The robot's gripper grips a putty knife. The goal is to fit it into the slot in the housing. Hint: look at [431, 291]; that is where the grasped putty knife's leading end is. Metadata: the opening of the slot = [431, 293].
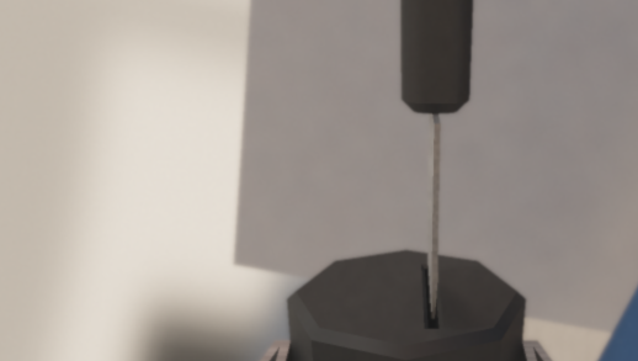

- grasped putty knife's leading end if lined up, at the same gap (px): [431, 287]
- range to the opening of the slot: 14.0 cm
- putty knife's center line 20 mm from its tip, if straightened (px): [433, 190]
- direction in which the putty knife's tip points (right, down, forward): [0.00, 0.90, 0.43]

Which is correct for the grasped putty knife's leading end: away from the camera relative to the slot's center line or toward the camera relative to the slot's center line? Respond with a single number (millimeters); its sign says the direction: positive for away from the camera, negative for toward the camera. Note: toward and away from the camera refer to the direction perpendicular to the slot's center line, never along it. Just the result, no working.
-2.1

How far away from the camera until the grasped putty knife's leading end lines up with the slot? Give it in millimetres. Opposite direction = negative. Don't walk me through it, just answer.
2.1
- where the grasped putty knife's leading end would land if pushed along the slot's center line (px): [431, 298]

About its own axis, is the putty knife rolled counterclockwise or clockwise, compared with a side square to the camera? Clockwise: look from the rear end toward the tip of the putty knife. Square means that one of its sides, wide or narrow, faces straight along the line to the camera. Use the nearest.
counterclockwise
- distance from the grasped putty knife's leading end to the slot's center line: 2.1 mm
